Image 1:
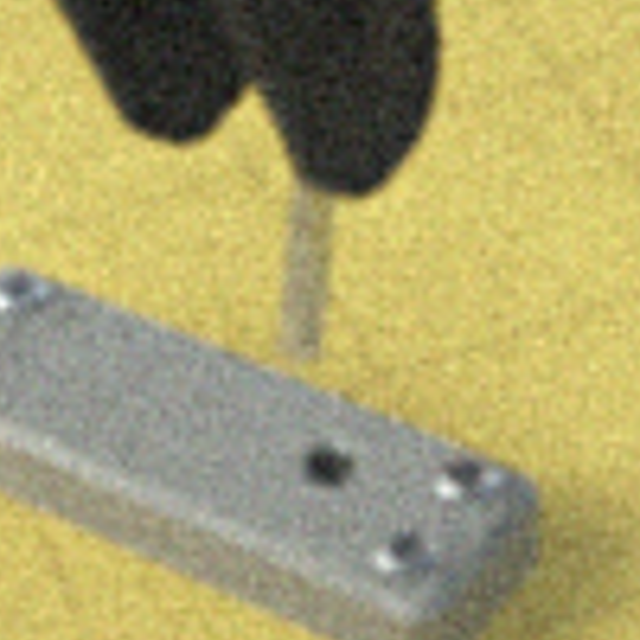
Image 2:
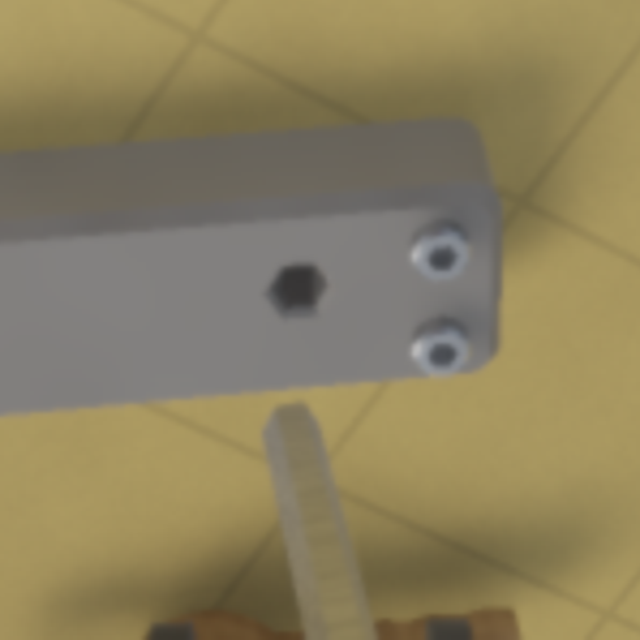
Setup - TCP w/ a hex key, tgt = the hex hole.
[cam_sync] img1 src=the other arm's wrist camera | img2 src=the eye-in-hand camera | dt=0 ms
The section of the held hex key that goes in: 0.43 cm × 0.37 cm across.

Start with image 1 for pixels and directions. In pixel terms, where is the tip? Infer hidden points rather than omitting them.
[299, 349]
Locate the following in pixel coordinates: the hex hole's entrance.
[331, 463]
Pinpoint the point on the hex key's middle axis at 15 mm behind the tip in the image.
[314, 200]
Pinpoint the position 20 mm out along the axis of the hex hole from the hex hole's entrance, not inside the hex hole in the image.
[309, 288]
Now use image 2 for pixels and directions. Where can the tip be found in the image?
[289, 424]
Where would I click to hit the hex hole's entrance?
[300, 291]
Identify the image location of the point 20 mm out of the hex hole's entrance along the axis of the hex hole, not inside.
[328, 524]
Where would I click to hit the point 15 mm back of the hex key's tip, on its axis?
[331, 596]
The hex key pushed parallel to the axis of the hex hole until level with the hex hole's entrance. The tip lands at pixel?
[276, 291]
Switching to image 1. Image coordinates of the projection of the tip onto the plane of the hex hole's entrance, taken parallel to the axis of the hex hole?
[313, 453]
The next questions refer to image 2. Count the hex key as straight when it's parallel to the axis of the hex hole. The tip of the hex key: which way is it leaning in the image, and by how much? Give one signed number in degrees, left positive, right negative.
6.2°
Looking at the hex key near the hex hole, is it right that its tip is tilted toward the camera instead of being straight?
No
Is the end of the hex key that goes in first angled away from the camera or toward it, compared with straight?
away
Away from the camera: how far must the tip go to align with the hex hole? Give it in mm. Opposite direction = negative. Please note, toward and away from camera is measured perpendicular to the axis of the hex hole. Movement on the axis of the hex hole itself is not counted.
0.3
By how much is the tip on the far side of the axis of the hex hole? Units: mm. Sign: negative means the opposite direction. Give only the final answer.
-0.3
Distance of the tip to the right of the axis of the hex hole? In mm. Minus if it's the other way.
-2.0
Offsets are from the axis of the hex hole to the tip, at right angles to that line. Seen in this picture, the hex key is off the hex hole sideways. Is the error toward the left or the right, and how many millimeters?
Toward the left, 2.0 mm
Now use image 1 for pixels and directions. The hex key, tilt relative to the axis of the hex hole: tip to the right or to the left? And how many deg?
Left, 10.1°
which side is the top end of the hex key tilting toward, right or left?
right
